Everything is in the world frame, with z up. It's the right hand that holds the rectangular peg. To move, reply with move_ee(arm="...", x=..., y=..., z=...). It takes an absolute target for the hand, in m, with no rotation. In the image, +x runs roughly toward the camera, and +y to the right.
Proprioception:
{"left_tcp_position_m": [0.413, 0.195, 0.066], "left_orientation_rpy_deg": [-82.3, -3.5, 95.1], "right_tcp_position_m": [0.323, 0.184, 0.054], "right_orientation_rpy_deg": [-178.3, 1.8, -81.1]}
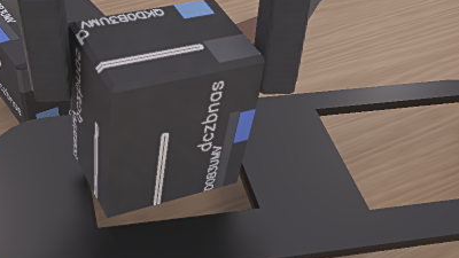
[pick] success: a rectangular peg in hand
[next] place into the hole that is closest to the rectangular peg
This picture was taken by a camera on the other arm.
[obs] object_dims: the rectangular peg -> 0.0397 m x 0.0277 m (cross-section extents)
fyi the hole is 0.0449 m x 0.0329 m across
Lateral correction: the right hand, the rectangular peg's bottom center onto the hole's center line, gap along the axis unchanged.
move_ee(arm="right", x=0.322, y=0.188, z=0.054)
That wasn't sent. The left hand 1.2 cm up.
move_ee(arm="left", x=0.413, y=0.195, z=0.078)
